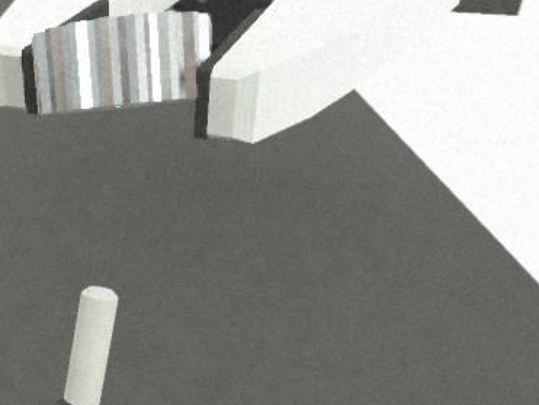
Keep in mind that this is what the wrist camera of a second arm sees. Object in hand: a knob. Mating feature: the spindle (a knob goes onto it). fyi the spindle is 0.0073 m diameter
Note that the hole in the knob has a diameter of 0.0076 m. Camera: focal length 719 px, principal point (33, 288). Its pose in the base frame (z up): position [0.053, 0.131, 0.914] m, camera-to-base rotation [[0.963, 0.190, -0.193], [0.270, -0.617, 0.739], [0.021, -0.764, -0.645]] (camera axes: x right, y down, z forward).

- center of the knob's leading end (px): (124, 106)
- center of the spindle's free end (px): (100, 289)
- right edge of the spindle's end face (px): (113, 291)
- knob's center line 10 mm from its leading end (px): (121, 49)
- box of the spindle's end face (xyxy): [88, 286, 113, 293]
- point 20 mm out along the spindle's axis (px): (118, 188)
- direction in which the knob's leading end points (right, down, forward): [0.09, 0.97, 0.21]
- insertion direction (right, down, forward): [-0.15, 0.96, 0.22]
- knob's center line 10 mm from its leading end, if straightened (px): (134, 49)
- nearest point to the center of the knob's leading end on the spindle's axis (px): (132, 107)
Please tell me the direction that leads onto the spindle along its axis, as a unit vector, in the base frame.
[0.00, -0.47, -0.88]
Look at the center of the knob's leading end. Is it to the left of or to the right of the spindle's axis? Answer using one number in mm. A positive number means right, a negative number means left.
-1
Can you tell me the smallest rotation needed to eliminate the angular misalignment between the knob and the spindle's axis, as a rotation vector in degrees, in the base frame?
[-2, 12, -6]
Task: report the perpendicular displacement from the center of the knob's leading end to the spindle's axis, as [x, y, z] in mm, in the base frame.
[1.1, 2.0, -1.1]
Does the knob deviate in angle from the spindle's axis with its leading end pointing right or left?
right
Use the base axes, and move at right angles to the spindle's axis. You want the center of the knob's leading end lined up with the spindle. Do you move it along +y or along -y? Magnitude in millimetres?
2 mm +y
